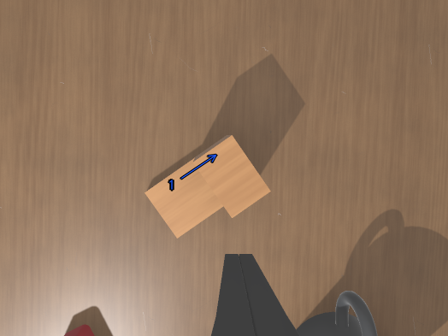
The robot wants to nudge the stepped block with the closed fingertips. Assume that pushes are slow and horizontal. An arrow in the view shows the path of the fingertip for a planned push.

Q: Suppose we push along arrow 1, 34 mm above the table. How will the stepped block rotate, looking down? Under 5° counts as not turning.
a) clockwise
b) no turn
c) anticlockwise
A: a
